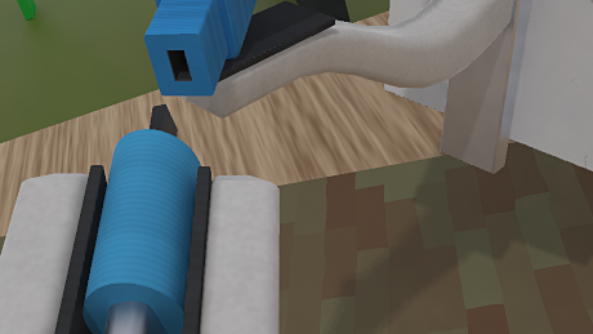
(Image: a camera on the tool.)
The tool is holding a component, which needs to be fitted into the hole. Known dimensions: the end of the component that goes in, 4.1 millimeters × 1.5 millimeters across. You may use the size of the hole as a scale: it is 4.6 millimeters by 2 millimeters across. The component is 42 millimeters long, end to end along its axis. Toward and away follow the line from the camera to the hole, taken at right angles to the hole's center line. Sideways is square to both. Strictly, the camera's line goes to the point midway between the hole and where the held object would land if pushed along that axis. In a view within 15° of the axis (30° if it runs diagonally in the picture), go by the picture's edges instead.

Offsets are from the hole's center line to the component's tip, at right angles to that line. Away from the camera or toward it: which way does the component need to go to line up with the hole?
away
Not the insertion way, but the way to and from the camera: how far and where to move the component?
3 mm farther from the camera
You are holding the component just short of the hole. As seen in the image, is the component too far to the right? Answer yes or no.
Yes
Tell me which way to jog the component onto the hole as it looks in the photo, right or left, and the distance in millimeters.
Left, 1 millimeter
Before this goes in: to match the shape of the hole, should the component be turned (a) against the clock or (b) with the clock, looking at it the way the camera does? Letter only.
b
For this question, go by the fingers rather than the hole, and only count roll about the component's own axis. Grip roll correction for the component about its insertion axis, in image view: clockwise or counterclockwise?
clockwise
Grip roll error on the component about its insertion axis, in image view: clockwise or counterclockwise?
counterclockwise
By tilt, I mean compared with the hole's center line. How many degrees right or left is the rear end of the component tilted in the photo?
9° right.
